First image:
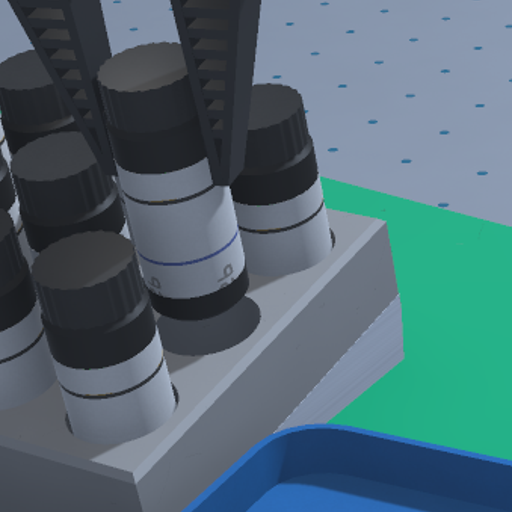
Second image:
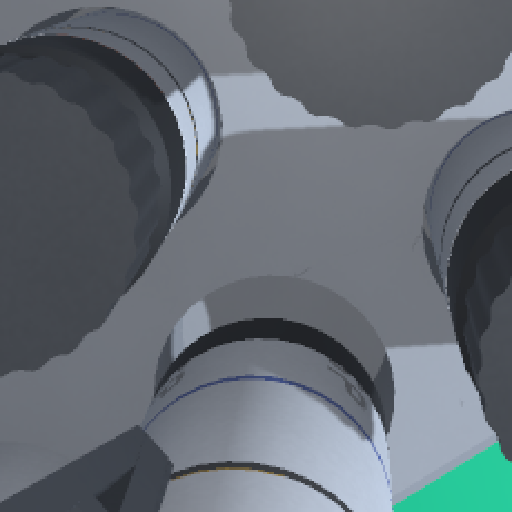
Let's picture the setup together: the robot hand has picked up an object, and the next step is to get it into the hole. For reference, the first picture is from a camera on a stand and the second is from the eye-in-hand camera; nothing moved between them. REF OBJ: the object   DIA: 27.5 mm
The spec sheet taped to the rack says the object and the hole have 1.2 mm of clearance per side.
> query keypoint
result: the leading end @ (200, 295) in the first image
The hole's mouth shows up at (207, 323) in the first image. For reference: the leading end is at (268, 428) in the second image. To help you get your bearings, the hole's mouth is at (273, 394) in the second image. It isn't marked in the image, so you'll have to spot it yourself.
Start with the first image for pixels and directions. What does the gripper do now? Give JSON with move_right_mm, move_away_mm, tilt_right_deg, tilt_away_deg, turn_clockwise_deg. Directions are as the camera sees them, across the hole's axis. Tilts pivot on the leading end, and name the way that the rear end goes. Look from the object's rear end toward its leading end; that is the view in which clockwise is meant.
{"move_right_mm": 0.0, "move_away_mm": 0.2, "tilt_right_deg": 0, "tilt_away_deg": 0, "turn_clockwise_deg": 0}
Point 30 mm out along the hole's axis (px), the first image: (186, 232)
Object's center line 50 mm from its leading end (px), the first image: (164, 138)
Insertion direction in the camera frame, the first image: [0.12, 0.84, 0.52]
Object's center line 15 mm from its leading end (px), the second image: (257, 489)
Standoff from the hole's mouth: 9.4 mm
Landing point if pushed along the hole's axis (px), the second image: (273, 396)
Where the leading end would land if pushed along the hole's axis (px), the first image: (207, 323)
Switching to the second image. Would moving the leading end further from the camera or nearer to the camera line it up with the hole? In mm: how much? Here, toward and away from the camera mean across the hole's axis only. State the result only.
Nearer, 0.2 mm
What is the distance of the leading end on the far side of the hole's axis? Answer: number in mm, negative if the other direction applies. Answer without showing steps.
0.2
